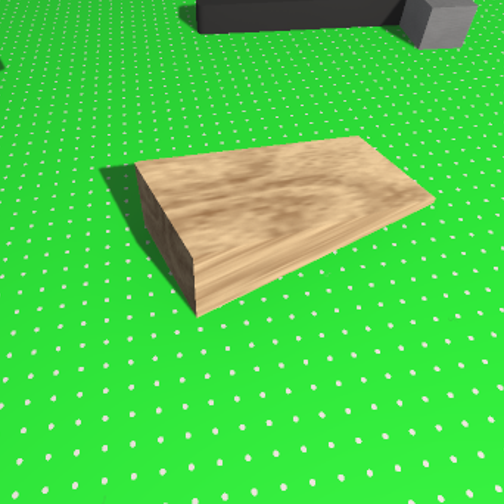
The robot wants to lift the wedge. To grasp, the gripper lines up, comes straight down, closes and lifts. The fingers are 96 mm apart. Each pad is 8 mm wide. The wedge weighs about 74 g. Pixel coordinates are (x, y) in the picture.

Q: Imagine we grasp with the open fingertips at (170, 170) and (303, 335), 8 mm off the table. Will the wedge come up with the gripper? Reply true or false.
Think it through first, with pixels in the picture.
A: Way in: clear.
The fingers overlap it by 24 mm from their tips.
Width at the pads: 50 mm
Once gripped, the pads press on it head-on.
Weight: about 74 g
Center of mass: (260, 208), 19 mm horizontally from the middle of where it's gripped
The pads can hold that.
Answer: true
